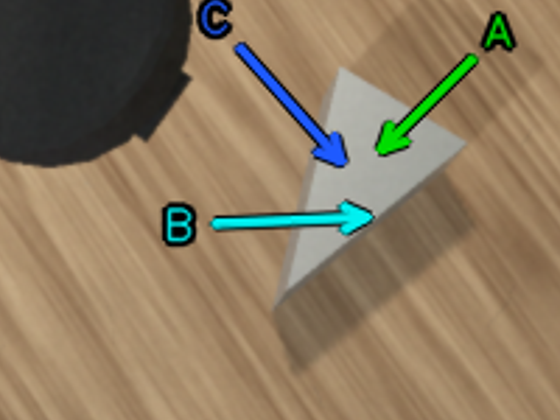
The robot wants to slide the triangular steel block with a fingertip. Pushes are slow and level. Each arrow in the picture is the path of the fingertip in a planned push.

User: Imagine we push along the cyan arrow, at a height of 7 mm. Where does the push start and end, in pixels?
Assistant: From (215, 223) to (366, 217)

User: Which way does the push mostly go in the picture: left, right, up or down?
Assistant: right

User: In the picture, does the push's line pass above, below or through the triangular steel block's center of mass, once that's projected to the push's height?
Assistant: Below it

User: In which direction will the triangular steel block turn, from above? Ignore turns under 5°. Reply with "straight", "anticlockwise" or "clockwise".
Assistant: anticlockwise
